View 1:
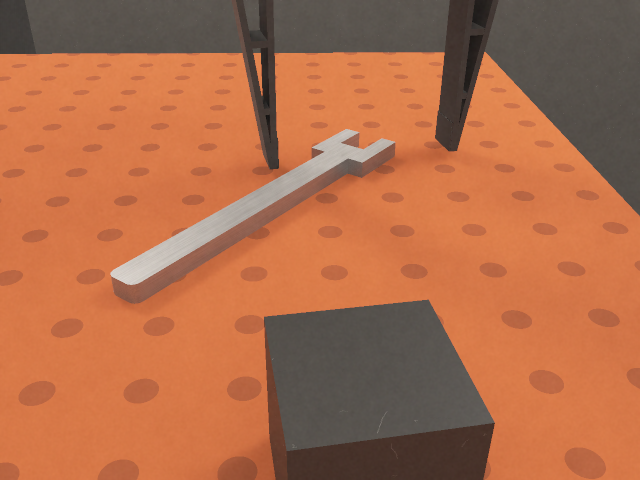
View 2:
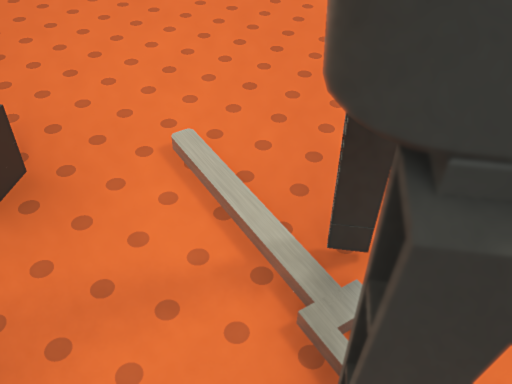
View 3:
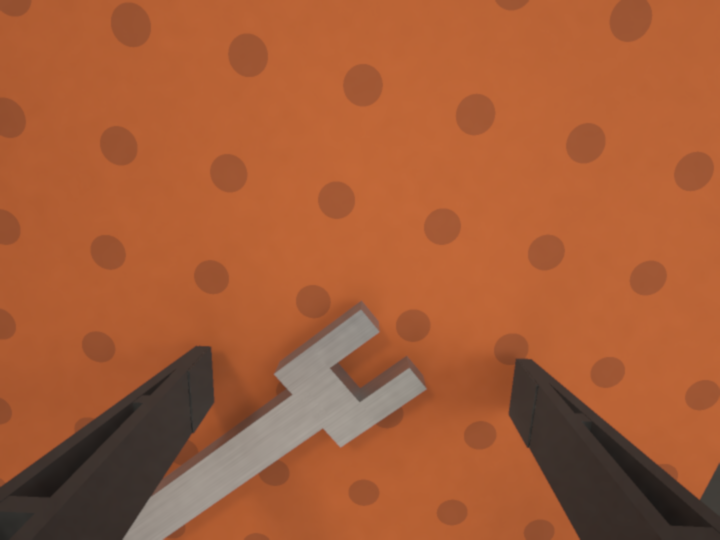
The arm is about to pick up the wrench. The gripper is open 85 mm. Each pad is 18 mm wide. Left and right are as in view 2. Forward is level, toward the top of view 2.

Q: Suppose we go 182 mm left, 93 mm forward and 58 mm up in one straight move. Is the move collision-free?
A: Yes
